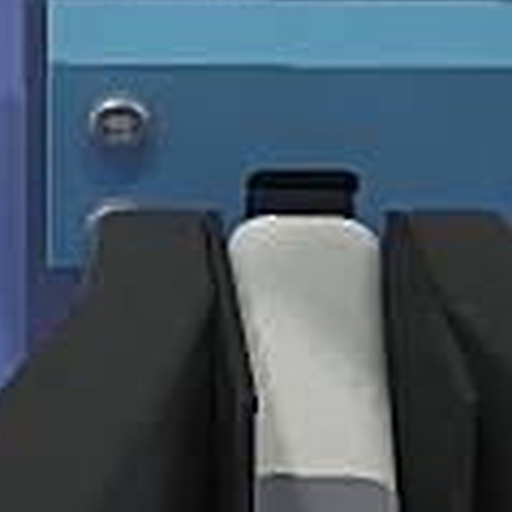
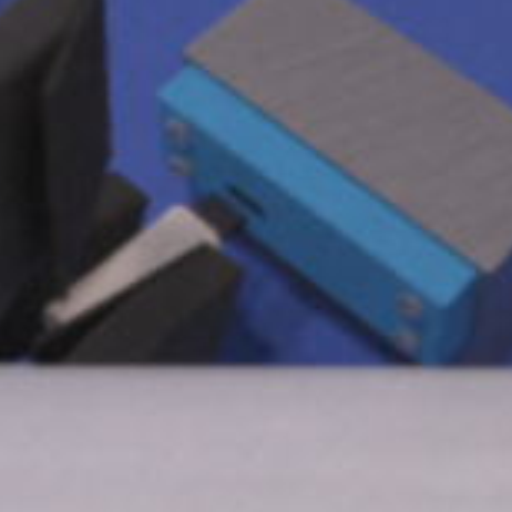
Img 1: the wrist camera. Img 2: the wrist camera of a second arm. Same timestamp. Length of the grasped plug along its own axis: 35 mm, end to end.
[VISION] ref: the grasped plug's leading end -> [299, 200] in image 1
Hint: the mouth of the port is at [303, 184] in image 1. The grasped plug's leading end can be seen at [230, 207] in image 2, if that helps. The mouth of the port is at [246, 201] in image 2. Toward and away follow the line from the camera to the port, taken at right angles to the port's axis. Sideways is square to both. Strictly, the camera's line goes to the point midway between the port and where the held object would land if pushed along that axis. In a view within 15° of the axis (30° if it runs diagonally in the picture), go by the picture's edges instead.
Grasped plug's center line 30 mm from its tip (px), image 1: [310, 471]
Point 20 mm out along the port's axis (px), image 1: [318, 362]
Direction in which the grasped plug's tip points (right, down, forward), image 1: [0.05, -0.66, 0.75]
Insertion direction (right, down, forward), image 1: [0.02, -0.69, 0.73]
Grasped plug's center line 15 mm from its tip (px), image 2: [162, 262]
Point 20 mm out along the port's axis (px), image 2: [159, 279]
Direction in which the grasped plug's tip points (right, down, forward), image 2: [0.68, -0.53, 0.50]
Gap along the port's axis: 0.32 cm
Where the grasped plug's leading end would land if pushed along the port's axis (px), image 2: [243, 195]
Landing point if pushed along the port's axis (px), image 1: [297, 173]

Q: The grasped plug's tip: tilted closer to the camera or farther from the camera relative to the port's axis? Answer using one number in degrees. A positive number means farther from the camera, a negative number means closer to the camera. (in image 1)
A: 3

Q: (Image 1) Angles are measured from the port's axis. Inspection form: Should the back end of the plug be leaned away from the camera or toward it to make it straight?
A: The back end should be leaned 3° away from the camera.

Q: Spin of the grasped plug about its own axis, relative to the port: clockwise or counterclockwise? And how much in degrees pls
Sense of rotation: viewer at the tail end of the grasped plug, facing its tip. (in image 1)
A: 0 degrees

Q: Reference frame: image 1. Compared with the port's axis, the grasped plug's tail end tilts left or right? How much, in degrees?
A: Left, 1 degree

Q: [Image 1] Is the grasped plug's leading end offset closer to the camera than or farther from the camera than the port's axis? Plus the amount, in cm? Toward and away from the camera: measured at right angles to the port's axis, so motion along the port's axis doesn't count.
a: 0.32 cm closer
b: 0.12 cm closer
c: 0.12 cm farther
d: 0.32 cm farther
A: b

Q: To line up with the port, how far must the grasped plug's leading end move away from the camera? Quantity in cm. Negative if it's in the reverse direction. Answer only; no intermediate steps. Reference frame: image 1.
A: 0.12
